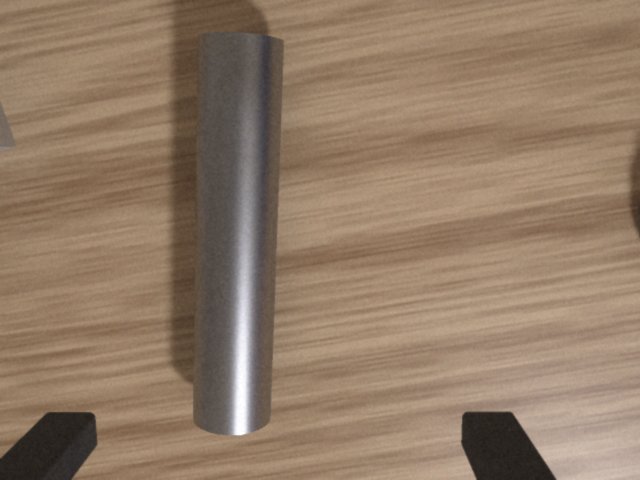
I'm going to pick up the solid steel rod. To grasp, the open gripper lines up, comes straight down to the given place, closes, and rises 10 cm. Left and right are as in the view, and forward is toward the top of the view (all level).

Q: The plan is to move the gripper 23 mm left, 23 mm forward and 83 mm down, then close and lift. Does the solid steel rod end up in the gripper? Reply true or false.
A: false
